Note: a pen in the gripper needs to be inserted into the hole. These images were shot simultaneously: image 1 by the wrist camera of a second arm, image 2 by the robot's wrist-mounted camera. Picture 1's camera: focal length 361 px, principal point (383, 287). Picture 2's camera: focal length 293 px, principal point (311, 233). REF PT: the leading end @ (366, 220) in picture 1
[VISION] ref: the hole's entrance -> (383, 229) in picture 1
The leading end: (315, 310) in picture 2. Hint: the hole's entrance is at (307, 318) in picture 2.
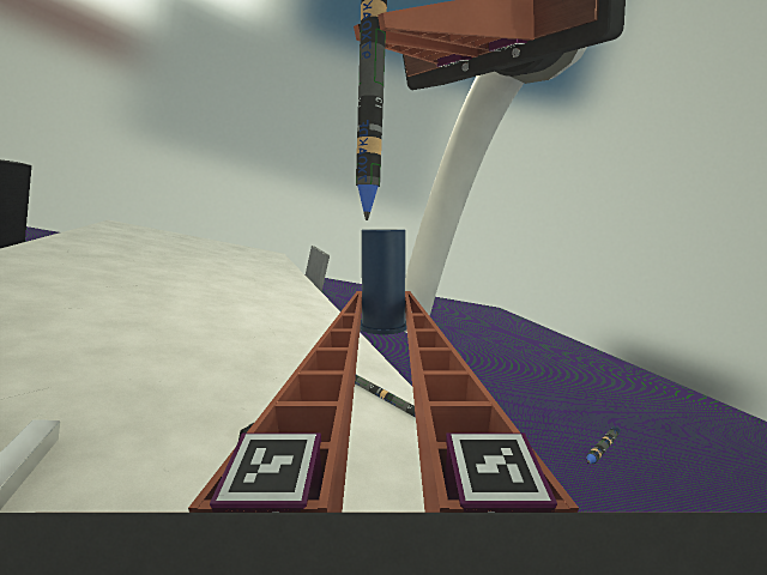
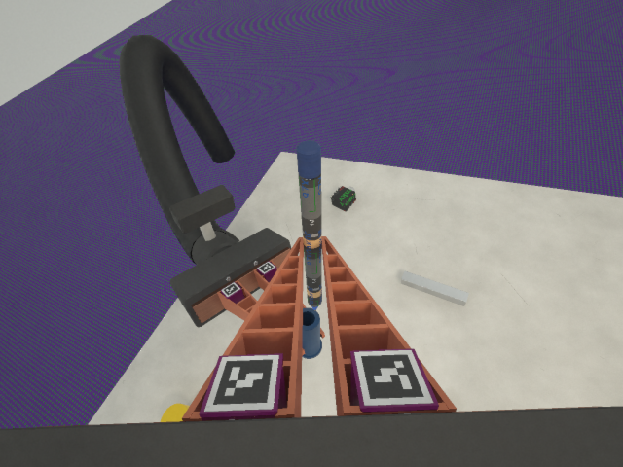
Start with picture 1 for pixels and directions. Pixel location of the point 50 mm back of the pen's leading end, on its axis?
(370, 101)
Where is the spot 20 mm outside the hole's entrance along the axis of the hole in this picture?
(383, 183)
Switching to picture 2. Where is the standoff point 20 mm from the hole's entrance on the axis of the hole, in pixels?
(306, 303)
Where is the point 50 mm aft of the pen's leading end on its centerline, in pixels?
(313, 272)
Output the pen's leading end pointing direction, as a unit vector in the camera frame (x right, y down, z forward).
[0.03, 0.69, 0.72]
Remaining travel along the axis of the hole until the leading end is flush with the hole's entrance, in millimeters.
4.0 mm
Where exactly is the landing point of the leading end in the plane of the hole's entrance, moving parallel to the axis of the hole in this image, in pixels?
(315, 313)
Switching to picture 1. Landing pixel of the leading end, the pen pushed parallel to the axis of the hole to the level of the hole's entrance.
(366, 229)
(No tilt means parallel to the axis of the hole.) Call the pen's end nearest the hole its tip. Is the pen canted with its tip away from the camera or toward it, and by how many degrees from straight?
Tip toward the camera, 2.7°
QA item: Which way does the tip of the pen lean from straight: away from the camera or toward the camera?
The tip leans 2.7° toward the camera.
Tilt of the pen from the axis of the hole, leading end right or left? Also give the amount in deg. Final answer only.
Left, 2.4°
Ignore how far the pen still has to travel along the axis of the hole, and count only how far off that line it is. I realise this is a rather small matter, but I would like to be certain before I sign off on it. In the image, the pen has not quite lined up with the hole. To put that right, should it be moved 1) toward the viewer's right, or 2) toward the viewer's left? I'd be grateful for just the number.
1
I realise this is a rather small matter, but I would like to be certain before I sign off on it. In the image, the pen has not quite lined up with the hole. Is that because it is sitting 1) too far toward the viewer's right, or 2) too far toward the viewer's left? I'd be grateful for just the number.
2
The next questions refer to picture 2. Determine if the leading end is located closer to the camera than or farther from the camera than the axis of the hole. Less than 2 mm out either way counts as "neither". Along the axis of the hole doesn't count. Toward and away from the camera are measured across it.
Farther
